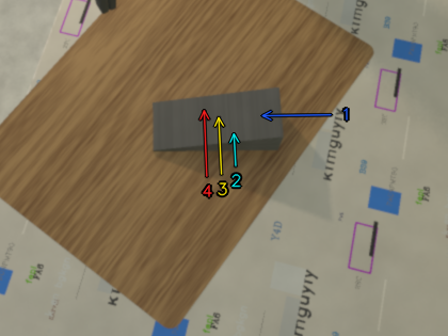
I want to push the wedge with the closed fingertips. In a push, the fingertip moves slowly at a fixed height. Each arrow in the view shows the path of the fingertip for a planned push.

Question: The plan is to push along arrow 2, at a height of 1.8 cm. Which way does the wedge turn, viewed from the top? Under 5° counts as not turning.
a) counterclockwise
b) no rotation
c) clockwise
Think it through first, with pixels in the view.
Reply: The push goes from (235, 166) to (233, 133).
In the view, it goes mostly up.
The center of mass is at (232, 121).
The push's line passes through the center of mass.
Pushing up, through the center of mass, slides it with almost no turn.
Answer: b
